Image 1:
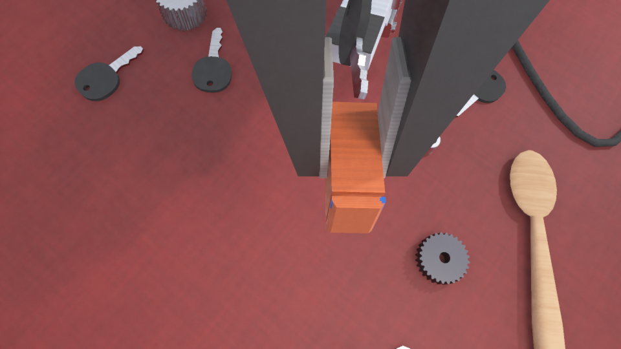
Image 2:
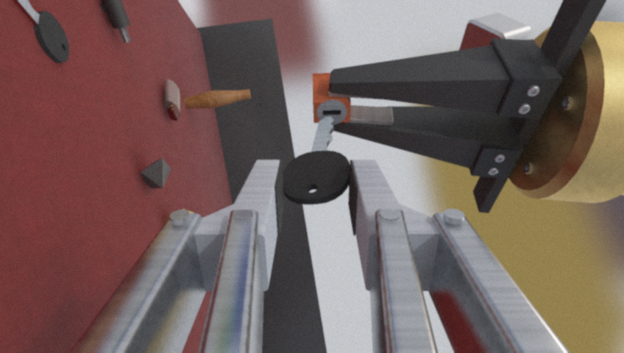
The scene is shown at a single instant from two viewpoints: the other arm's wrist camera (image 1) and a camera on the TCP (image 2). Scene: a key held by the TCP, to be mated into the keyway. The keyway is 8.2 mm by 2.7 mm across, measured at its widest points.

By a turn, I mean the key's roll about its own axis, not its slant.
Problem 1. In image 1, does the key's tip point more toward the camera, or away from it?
toward

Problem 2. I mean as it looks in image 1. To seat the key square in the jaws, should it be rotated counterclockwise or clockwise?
counterclockwise
